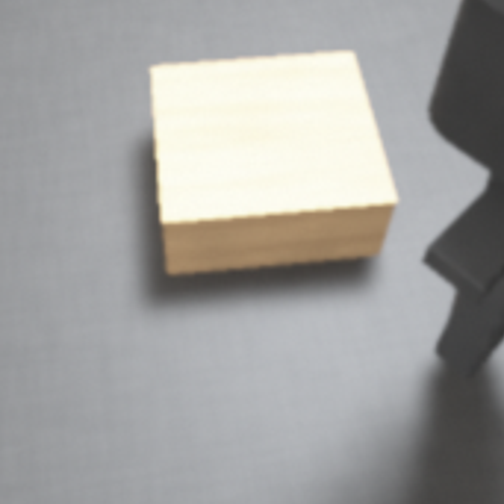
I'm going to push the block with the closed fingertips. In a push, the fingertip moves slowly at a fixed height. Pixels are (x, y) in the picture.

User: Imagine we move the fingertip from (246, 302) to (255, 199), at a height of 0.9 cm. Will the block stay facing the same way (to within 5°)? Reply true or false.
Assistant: true

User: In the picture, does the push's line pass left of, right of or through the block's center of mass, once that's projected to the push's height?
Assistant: Through it

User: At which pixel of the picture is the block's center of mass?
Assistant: (263, 159)

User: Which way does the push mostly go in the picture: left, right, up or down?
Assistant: up
